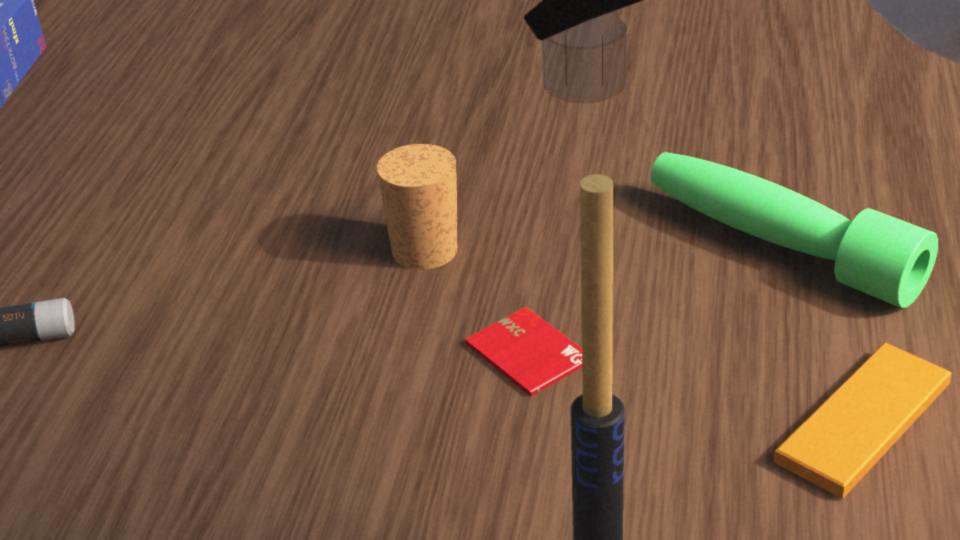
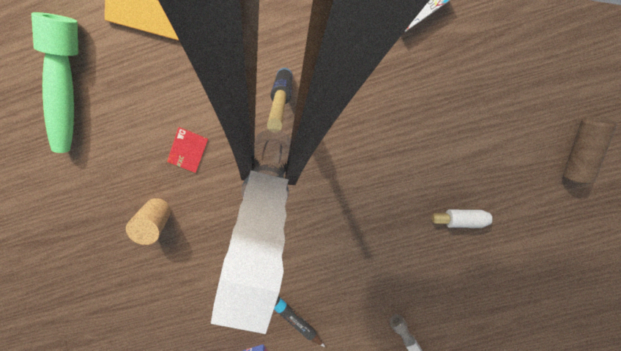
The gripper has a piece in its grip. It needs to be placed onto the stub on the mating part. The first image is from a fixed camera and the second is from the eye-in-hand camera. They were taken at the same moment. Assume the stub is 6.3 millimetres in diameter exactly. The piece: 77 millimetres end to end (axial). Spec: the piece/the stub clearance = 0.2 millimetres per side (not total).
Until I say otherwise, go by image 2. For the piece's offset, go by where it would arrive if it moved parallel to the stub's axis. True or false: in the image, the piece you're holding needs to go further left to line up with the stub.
True

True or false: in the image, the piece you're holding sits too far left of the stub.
False

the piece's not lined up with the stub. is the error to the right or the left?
to the right

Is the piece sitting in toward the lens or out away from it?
out
